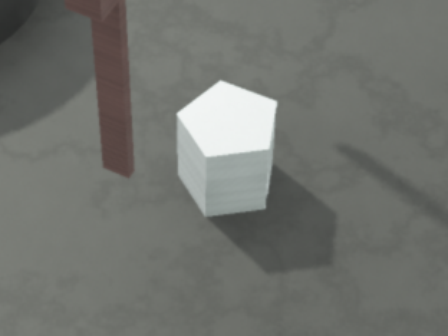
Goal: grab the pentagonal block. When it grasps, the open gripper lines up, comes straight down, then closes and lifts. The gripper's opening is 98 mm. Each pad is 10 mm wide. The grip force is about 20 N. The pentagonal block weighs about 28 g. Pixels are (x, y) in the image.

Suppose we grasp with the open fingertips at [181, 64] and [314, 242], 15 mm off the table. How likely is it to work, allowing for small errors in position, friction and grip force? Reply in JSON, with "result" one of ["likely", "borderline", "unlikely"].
{"result": "likely"}
